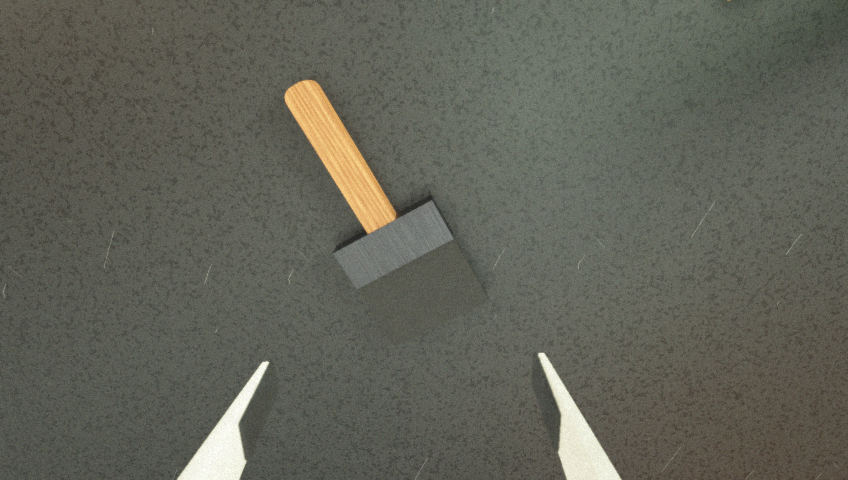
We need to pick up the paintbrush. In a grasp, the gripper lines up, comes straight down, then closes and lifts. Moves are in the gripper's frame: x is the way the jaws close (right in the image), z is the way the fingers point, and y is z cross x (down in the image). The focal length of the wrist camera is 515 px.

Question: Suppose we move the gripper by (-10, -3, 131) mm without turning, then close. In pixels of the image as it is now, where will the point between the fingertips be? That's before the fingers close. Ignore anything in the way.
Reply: (393, 240)

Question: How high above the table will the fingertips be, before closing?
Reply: 3 mm

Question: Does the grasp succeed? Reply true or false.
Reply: true
